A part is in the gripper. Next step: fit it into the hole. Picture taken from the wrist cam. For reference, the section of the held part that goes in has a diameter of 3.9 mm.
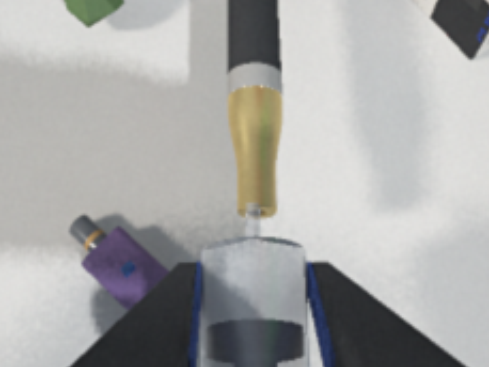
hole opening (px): x=257, y=213
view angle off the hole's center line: 70°
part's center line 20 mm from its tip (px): x=254, y=286
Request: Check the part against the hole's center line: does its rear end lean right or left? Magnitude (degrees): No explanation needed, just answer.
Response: 0°
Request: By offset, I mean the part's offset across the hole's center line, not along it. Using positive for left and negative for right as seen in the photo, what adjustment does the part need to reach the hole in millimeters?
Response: -1.0 mm
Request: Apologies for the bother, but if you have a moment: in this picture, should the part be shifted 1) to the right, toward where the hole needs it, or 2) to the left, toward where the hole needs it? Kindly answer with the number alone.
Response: 1
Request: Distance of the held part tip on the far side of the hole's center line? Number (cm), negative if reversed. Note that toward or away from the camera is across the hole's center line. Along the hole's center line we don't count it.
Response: -1.54
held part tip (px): x=253, y=204
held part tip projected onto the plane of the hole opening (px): x=252, y=191
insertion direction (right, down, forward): [0.00, -0.93, 0.38]
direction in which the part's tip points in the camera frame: [0.00, -0.91, 0.41]
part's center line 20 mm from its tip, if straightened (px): x=254, y=287
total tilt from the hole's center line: 2°
